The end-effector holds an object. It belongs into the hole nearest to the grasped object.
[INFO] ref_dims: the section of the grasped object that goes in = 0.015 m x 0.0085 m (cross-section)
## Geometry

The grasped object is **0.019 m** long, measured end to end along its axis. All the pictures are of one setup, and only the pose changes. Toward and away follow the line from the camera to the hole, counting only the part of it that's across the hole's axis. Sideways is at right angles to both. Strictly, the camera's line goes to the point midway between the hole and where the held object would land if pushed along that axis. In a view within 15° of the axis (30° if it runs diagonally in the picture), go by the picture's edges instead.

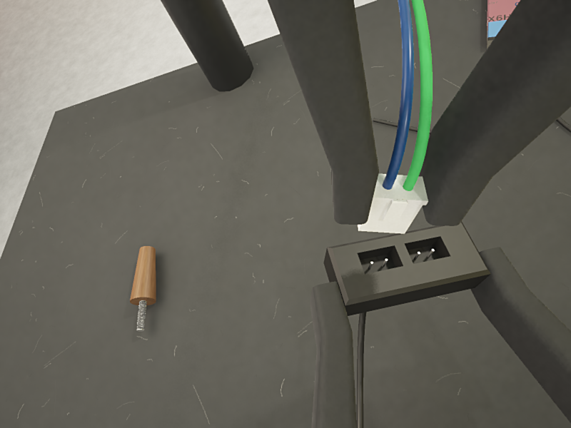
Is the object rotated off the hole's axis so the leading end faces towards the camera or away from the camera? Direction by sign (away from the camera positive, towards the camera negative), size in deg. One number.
-3
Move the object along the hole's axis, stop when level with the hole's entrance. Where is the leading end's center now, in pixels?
(364, 257)

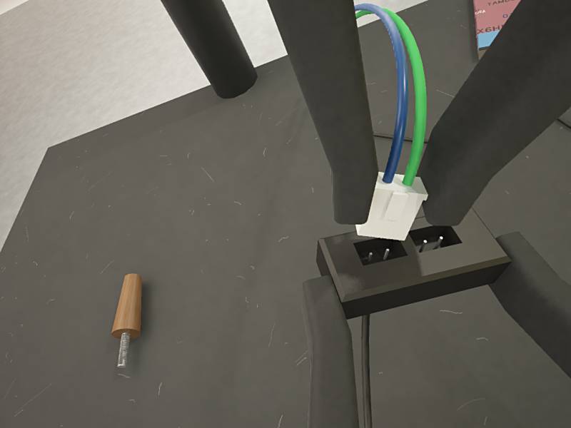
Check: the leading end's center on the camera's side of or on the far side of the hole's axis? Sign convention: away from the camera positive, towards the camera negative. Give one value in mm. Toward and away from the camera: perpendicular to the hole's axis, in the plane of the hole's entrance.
2
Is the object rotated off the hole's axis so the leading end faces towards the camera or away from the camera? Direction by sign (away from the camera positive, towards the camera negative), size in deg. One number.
-14
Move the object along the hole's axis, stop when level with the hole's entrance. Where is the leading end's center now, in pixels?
(374, 242)

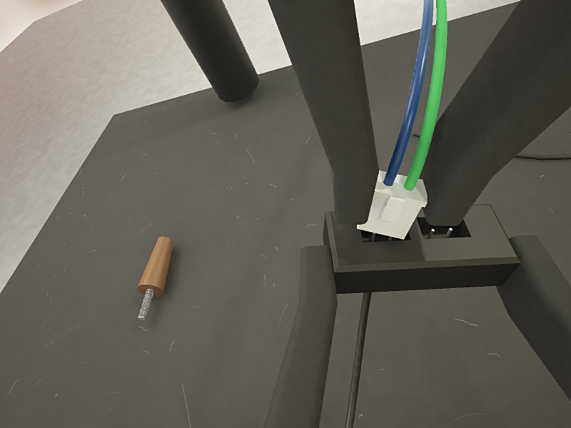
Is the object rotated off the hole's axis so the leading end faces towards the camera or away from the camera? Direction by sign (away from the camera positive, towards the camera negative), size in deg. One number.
-2
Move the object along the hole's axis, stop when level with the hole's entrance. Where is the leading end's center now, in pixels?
(379, 229)

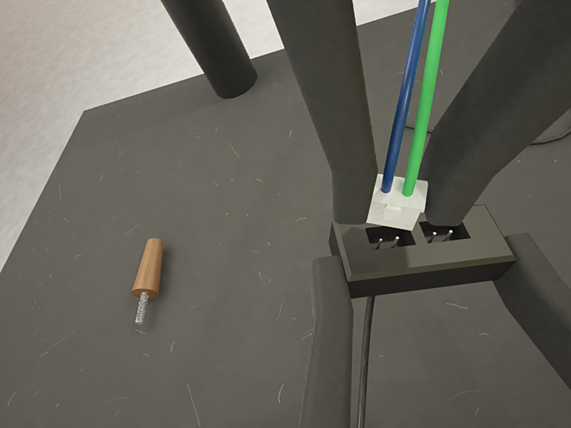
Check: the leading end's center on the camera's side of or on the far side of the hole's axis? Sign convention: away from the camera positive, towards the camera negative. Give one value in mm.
1
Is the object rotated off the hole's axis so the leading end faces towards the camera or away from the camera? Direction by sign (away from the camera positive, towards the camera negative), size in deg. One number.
16
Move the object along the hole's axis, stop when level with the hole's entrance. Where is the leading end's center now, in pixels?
(384, 231)
